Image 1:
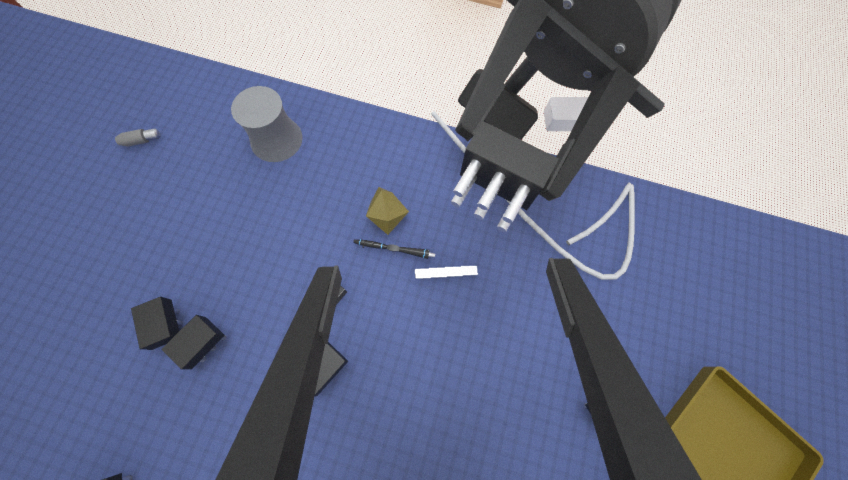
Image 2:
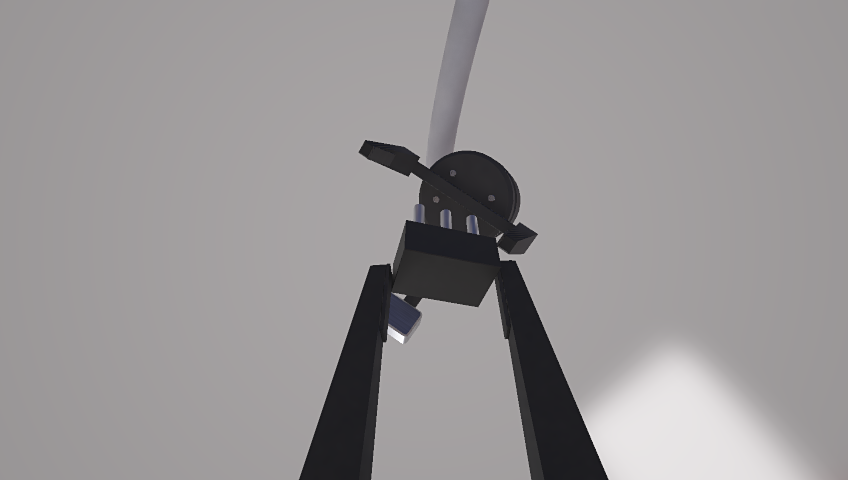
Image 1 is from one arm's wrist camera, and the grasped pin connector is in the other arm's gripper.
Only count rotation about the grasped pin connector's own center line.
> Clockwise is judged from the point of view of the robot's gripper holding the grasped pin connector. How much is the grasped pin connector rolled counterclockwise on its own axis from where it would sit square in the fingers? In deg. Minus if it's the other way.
-18

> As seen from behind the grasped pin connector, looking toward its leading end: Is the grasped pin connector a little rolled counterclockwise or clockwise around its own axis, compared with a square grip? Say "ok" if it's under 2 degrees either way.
Clockwise
